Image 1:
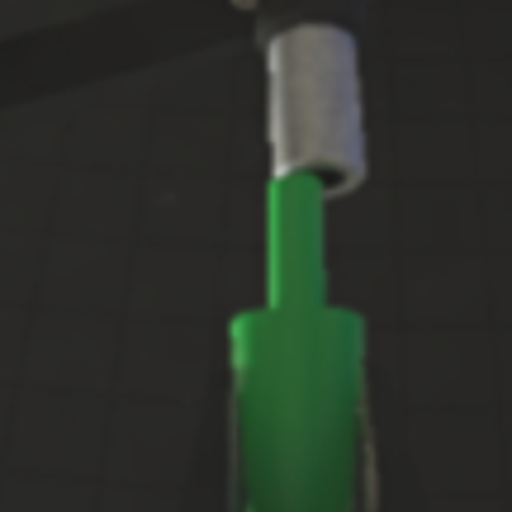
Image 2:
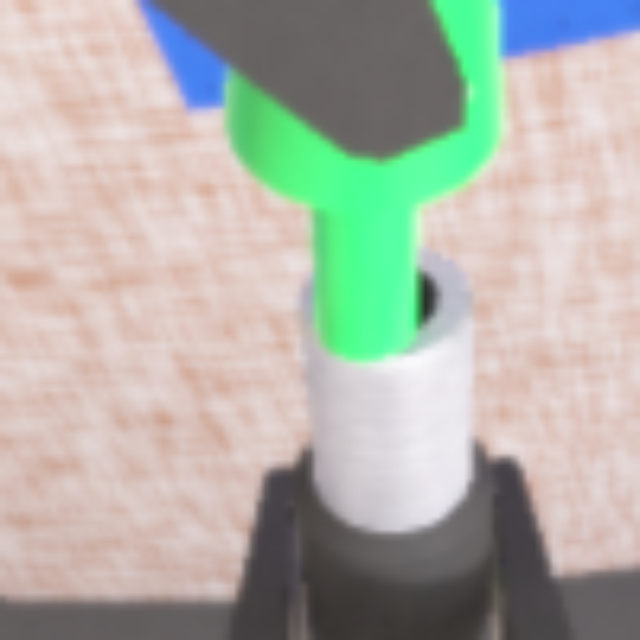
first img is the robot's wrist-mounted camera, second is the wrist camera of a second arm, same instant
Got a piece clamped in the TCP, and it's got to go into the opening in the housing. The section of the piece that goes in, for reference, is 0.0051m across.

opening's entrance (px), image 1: (320, 180)
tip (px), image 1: (296, 182)
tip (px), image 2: (364, 326)
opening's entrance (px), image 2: (385, 298)
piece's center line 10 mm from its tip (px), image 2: (364, 196)
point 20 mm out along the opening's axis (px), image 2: (372, 6)
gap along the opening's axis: 1 mm
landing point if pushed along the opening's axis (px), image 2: (365, 334)
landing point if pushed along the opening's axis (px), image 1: (295, 176)
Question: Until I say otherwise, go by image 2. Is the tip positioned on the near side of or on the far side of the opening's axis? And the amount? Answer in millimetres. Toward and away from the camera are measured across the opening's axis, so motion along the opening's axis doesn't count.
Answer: near side, 2 mm
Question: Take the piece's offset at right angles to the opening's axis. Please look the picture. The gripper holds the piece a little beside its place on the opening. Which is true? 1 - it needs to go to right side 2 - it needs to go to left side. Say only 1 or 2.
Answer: 1
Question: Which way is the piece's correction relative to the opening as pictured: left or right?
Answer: Right
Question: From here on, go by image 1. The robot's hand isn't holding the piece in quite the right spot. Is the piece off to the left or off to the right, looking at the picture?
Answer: It's off to the left.
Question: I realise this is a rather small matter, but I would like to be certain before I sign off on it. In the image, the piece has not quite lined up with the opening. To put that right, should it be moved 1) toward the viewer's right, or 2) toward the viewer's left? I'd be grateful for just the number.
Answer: 1
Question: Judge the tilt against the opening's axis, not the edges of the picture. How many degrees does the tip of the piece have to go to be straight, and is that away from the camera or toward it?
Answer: 2°, away from the camera
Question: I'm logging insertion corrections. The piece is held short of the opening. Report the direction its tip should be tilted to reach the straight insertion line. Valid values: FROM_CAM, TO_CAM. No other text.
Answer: FROM_CAM
